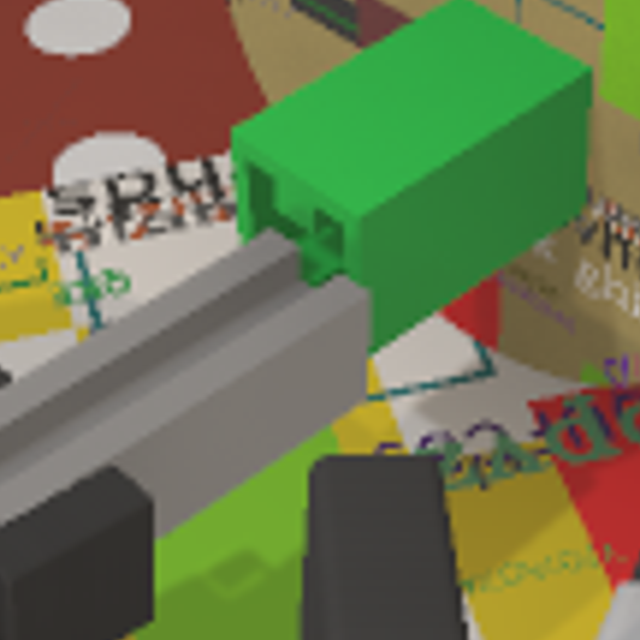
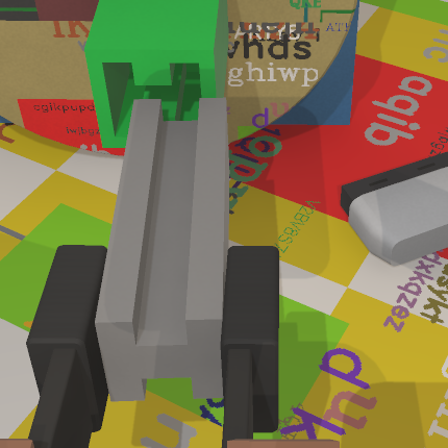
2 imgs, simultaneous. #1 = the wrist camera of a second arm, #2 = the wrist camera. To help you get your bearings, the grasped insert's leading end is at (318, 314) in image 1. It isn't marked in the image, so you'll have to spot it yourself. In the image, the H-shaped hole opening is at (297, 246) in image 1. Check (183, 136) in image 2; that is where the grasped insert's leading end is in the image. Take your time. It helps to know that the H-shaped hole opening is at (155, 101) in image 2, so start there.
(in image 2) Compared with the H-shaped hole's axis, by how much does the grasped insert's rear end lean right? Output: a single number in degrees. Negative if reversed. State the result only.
1
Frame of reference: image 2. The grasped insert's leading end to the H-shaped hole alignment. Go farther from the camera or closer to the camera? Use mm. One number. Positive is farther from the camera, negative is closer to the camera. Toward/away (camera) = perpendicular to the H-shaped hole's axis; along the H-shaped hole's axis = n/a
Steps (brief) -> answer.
Image 2: tip at (183, 136), H-shaped hole at (155, 101)
Image 1: tip at (318, 314), H-shaped hole at (297, 246)
Let g be the gap along the axis, d the offset away from image 2's camera, and s the offset to the right in image 2
s ≈ 6.7 mm
In image 2 it looks 5.8 mm out along the axis: 0.62 g + 0.79 d - 0.03 s = 5.8
In image 1 it looks 2.3 mm out along the axis: 0.88 g + 0.42 d - 0.23 s = 2.3
Solving: g = 1.2 mm, d = 6.7 mm
Answer: -6.7
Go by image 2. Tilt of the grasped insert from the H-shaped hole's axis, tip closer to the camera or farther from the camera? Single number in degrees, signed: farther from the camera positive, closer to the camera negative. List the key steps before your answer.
If it were straight, the grasped insert would be seen about 40° from end-on
It's seen about 35° from end-on
Its rear end leans 40 - 35 = 5° closer to the camera, so its tip points farther from the camera
Answer: 5
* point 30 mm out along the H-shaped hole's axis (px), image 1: (117, 360)
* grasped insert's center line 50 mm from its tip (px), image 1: (21, 501)
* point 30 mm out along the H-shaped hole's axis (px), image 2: (136, 206)
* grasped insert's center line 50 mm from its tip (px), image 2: (167, 317)
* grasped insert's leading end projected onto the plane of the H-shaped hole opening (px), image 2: (184, 132)
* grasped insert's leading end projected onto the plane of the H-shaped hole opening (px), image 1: (325, 310)
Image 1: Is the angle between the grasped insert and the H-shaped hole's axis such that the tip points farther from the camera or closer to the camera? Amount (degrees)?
farther, 5 degrees
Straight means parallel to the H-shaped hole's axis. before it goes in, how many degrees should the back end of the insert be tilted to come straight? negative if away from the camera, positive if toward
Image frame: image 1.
-5°
